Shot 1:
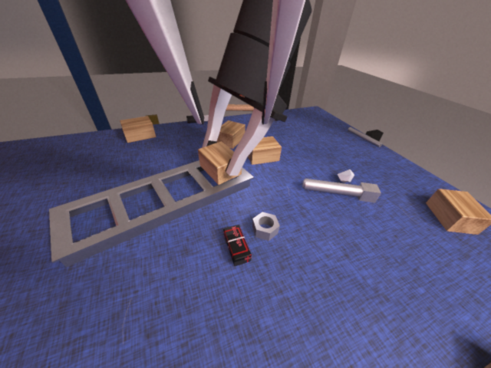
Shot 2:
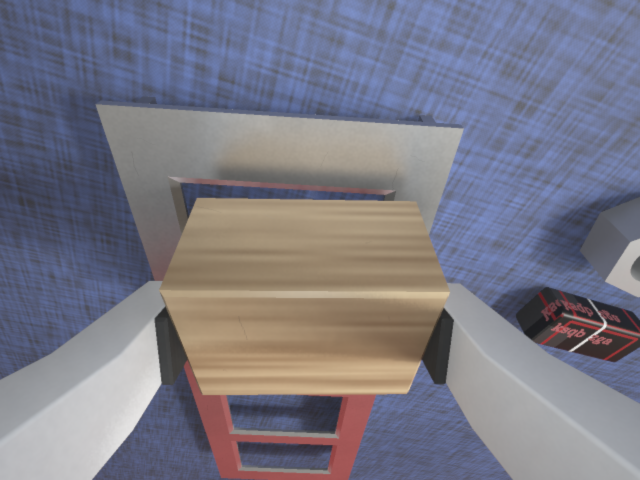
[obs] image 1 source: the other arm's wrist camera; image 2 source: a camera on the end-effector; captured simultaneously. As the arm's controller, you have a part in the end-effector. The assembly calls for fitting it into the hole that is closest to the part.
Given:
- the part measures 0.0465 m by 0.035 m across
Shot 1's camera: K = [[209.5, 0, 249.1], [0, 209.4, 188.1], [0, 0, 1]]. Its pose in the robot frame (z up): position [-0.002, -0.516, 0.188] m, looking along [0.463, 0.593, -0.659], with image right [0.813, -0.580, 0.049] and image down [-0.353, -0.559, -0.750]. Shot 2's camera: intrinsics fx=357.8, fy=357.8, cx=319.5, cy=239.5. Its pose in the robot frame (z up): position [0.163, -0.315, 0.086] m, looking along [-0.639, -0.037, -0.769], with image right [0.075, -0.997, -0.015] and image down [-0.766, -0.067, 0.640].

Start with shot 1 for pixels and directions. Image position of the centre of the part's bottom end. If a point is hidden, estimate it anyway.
[220, 170]

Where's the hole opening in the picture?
[216, 171]

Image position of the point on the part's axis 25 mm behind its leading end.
[219, 154]

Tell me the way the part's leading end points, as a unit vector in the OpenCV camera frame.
[-0.05, 0.72, 0.69]

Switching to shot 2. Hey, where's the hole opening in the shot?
[283, 250]

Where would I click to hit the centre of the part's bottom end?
[307, 256]

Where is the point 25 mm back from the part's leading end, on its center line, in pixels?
[306, 346]

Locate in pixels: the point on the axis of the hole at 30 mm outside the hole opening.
[269, 350]

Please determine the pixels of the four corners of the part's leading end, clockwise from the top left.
[202, 198], [411, 202], [387, 299], [224, 299]

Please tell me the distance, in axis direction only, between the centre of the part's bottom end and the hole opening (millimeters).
5.1 mm

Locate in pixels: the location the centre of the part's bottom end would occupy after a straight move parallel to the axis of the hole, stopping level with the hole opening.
[307, 242]

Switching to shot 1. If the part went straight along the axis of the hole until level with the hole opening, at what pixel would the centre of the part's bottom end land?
[220, 173]

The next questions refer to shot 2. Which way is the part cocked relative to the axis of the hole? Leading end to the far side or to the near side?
Near side

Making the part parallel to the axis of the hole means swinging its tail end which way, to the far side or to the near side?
Near side

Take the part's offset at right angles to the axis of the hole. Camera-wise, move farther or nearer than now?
Farther

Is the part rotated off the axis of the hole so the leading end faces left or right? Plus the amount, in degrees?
Left, 2°

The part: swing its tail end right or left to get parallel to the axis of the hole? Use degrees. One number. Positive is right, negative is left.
-2

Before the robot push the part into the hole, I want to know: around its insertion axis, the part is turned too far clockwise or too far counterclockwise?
Too far counterclockwise

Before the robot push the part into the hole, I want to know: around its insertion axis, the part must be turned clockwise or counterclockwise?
Clockwise

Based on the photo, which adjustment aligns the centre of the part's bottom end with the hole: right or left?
Left

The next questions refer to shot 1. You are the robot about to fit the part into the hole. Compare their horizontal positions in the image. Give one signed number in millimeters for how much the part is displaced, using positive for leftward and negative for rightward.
-5.6 mm

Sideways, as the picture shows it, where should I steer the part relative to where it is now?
Further left
